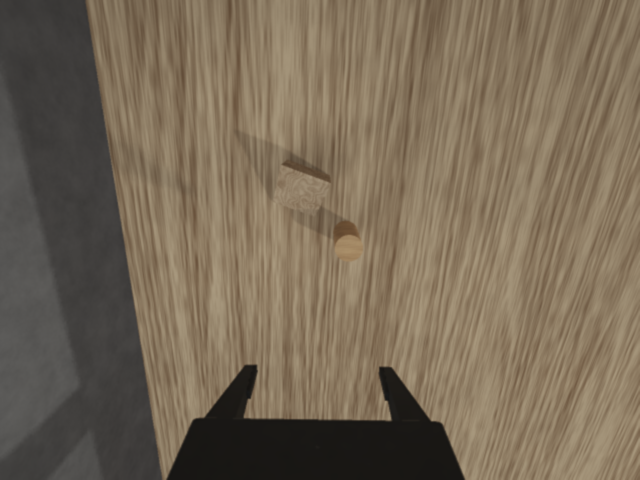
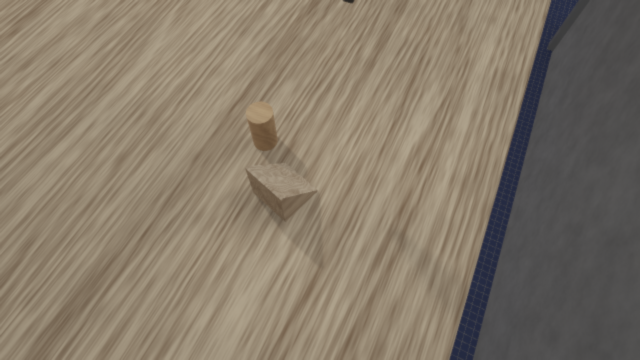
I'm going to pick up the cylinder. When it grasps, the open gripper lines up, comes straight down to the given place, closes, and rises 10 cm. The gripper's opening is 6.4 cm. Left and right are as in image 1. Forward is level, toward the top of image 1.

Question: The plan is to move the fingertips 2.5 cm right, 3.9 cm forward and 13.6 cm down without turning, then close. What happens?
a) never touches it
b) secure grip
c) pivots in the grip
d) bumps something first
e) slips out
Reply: b
